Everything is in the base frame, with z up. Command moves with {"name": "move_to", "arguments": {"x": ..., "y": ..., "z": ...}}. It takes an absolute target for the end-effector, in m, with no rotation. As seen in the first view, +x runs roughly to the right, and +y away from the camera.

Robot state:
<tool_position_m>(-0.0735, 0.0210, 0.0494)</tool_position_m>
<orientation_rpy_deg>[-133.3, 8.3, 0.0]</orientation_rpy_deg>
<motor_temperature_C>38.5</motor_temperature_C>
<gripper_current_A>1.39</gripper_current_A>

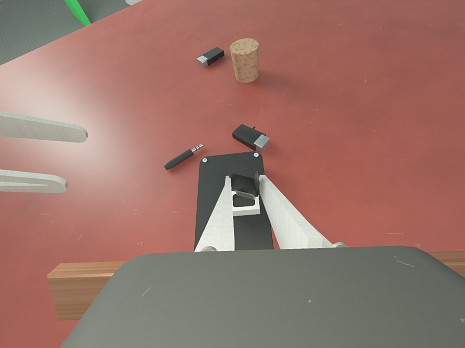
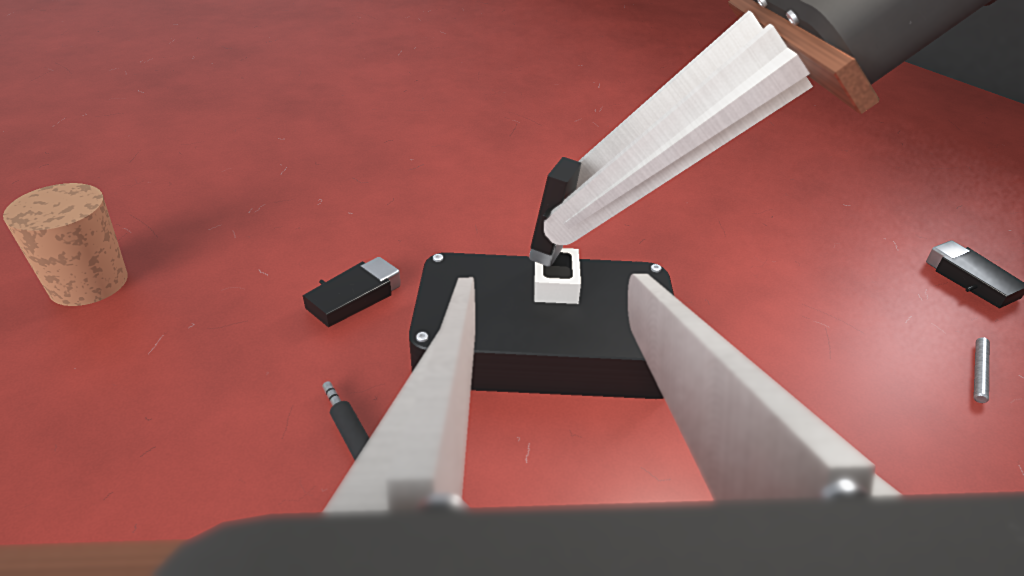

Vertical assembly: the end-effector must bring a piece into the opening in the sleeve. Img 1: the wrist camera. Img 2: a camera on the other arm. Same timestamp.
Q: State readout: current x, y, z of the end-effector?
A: (-0.0735, 0.0210, 0.0494)
